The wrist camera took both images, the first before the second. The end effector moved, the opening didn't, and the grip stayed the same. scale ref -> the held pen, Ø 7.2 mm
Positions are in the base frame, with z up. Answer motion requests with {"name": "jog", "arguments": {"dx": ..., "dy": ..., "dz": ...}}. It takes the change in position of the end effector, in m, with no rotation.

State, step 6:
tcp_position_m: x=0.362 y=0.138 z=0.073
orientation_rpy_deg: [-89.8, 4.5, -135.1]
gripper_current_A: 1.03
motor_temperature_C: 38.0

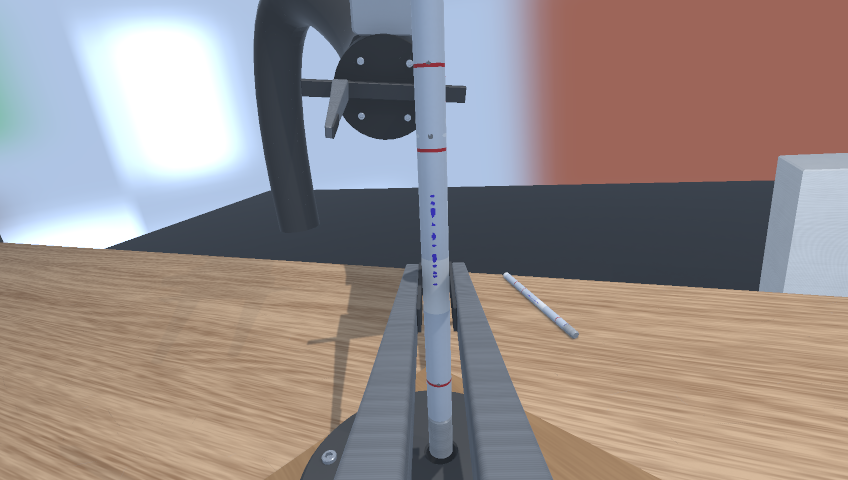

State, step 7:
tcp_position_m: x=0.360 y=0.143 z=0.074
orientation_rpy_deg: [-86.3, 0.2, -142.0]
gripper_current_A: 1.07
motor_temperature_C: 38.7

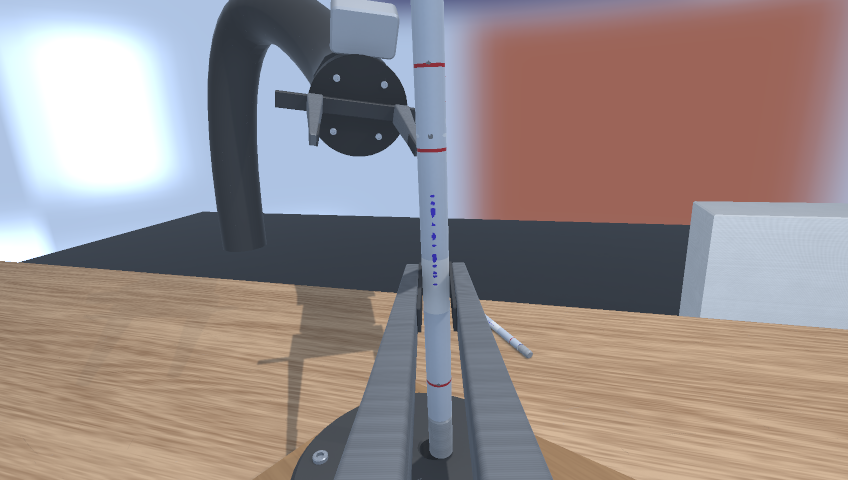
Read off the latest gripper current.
1.07 A
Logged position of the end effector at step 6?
x=0.362 y=0.138 z=0.073
